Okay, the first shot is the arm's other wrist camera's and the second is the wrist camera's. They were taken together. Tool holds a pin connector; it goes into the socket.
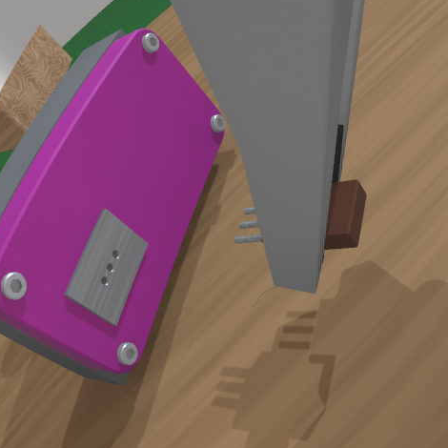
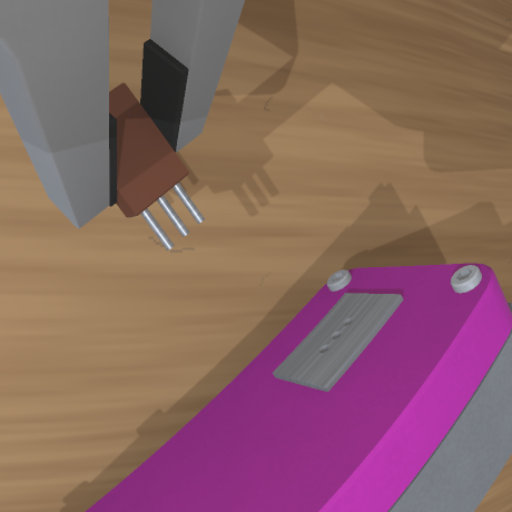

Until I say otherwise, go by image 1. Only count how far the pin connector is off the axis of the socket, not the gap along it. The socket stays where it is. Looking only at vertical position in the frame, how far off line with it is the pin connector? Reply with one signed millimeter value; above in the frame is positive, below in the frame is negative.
+6 mm

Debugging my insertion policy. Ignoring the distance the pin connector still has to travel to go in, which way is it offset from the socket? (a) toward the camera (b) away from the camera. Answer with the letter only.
b
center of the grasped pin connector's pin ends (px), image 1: [241, 225]
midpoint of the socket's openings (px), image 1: [110, 267]
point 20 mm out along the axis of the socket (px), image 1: [170, 264]
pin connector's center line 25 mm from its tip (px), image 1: [355, 212]
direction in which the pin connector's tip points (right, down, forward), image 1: [-0.86, 0.08, 0.50]
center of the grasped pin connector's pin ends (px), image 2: [186, 234]
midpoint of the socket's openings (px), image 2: [336, 335]
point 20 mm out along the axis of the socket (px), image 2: [279, 247]
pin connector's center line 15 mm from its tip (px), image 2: [131, 158]
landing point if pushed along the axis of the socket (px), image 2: [285, 374]
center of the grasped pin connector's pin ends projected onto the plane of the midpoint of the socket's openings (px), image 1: [138, 237]
